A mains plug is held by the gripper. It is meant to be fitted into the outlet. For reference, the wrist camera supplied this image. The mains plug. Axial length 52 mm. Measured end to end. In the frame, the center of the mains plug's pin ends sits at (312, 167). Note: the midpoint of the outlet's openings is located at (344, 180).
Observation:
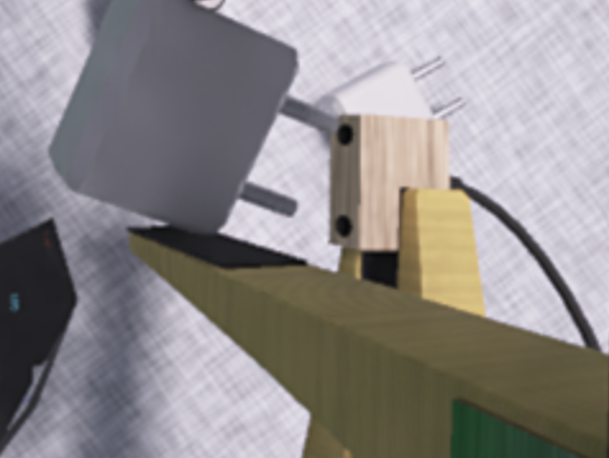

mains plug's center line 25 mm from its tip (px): (212, 127)
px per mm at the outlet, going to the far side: 3.7
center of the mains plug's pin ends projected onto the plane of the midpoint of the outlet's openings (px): (341, 168)
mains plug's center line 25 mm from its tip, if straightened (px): (210, 163)
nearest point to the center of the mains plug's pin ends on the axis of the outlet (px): (315, 179)

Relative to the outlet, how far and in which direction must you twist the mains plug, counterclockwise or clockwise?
Twist it 18° counterclockwise.

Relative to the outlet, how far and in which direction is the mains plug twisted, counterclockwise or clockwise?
It's twisted 18° clockwise.

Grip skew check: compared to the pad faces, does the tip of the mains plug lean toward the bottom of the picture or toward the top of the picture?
down

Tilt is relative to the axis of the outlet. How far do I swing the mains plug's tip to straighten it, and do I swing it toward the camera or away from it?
3°, away from the camera

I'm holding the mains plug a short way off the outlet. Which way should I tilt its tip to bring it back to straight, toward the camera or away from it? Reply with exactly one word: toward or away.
away

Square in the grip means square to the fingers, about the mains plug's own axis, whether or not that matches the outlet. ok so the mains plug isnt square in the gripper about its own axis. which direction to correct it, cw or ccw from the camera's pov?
ccw

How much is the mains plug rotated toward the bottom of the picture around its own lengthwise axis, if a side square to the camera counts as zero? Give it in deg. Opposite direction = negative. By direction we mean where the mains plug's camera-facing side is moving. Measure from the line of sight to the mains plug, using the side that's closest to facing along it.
4
